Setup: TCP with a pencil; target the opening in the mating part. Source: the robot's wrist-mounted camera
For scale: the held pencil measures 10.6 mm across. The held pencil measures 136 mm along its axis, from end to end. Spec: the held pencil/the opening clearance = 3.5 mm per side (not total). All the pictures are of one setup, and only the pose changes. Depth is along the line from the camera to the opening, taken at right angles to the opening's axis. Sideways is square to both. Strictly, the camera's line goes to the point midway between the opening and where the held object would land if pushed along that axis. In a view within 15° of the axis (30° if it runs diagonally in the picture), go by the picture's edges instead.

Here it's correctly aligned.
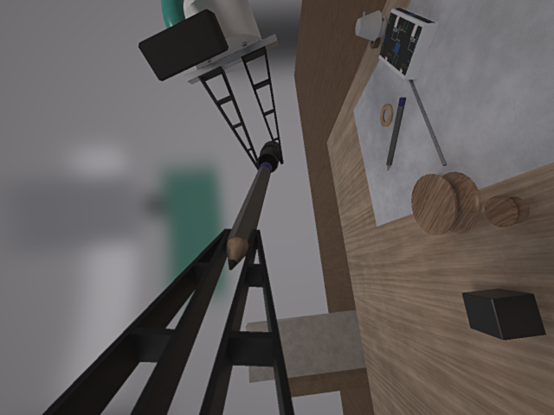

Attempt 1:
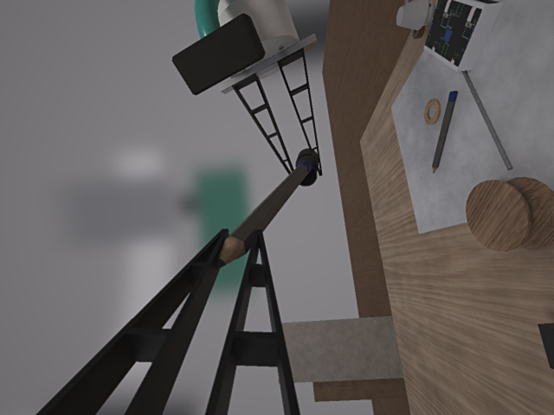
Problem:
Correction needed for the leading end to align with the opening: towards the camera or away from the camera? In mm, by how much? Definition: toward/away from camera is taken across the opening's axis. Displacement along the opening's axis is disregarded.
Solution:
Away, 8.4 mm

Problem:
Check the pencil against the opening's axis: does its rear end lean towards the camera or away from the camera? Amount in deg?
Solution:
Away, 2 degrees

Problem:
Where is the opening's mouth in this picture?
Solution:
(305, 175)

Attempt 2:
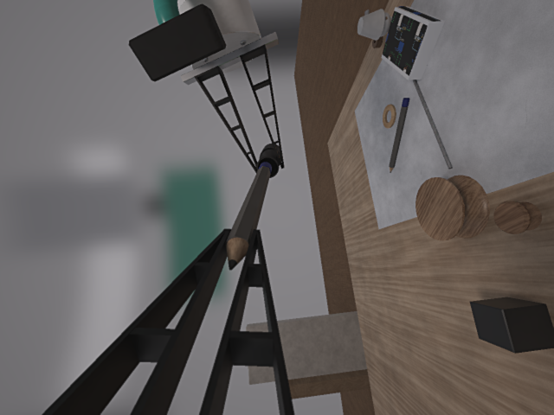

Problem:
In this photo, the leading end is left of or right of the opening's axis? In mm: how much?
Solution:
Left, 1.2 mm

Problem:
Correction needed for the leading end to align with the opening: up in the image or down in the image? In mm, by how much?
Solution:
Down, 1.2 mm

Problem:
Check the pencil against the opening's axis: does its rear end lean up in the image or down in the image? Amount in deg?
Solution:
0 degrees

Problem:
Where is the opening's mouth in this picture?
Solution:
(267, 167)

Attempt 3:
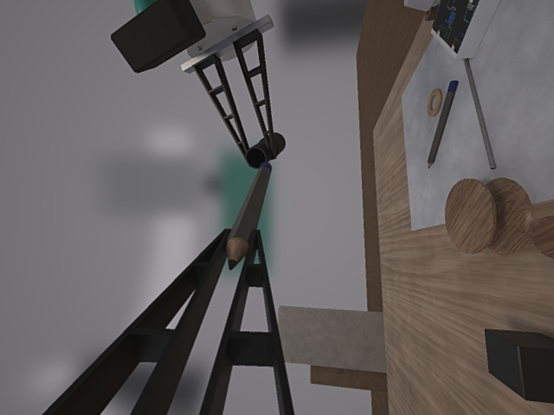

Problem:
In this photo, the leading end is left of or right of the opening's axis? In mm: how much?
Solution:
Right, 10.8 mm

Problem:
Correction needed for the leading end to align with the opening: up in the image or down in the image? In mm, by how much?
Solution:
Up, 6.6 mm

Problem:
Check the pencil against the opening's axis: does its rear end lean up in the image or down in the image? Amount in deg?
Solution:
Up, 3 degrees

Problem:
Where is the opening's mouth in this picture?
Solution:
(255, 158)

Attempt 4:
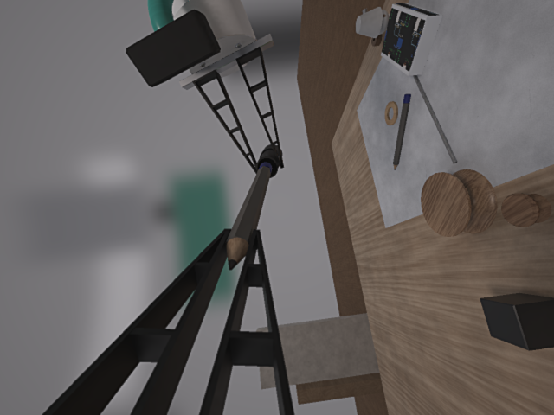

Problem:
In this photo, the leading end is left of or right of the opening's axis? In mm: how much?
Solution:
Left, 0.1 mm

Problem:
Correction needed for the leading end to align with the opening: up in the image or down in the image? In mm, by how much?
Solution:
Down, 1.7 mm

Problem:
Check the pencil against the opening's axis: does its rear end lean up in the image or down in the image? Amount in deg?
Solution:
Down, 1 degree

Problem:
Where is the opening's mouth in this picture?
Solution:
(267, 167)

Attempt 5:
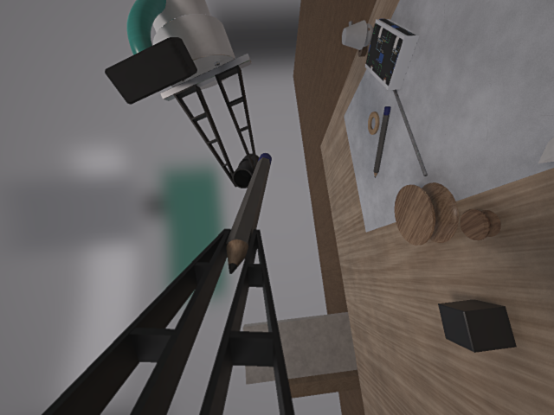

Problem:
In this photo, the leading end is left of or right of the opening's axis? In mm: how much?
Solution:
Right, 9.7 mm

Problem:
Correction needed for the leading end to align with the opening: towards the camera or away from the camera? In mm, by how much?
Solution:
Away, 31.7 mm

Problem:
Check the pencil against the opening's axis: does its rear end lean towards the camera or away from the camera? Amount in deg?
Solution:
Away, 4 degrees

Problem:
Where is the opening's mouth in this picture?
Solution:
(242, 178)

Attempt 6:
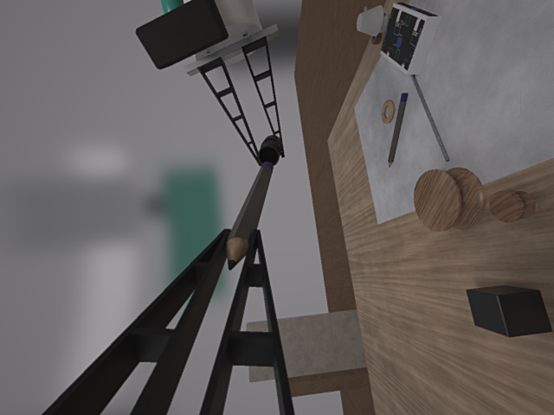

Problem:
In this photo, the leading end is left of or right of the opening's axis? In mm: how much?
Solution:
Right, 0.2 mm

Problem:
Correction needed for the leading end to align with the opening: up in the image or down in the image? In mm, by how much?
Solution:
Up, 6.3 mm

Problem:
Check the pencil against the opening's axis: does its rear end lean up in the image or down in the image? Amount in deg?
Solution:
0 degrees

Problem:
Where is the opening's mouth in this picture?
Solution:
(268, 156)

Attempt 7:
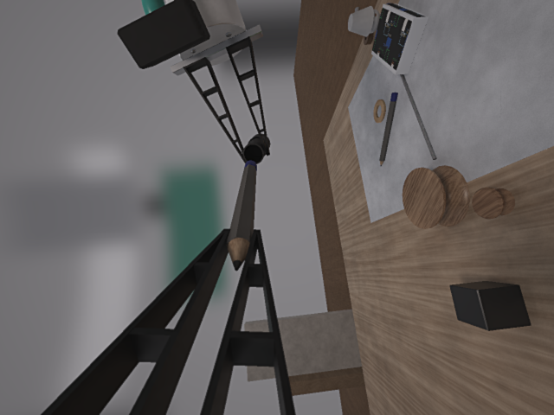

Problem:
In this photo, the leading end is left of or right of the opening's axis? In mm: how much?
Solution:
Right, 0.7 mm

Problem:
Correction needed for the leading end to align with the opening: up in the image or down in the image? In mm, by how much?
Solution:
Up, 6.1 mm

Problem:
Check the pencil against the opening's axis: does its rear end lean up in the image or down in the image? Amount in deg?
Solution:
Down, 1 degree

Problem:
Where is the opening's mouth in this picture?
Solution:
(253, 154)
